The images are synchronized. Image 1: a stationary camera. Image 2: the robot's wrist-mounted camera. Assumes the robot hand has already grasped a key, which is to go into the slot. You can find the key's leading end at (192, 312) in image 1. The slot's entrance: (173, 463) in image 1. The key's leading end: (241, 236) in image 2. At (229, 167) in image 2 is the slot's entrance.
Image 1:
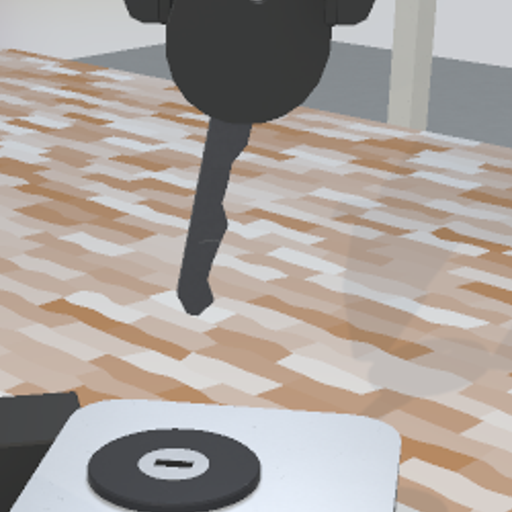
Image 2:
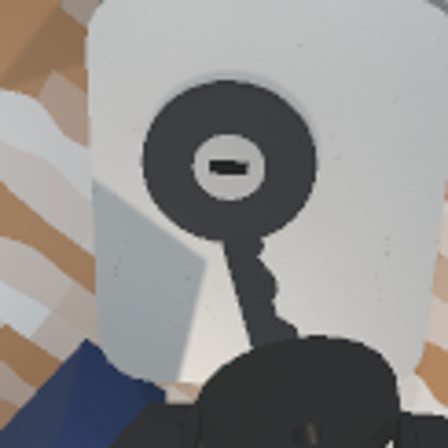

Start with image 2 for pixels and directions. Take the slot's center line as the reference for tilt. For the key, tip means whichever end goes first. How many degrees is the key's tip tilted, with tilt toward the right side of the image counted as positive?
-11°

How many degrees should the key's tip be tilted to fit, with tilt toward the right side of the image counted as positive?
11°
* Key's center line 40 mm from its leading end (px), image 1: (241, 69)
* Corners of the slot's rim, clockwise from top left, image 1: (156, 459), (194, 462), (191, 468), (153, 465)
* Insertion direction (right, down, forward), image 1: [0.02, 0.88, 0.47]
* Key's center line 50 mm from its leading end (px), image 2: (306, 435)
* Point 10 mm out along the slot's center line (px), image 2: (226, 192)
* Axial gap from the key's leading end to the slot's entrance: 28 mm
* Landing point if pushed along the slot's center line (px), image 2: (247, 162)
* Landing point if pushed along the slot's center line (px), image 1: (192, 462)

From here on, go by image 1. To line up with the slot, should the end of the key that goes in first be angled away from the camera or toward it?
toward

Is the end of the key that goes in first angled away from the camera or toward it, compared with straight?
away
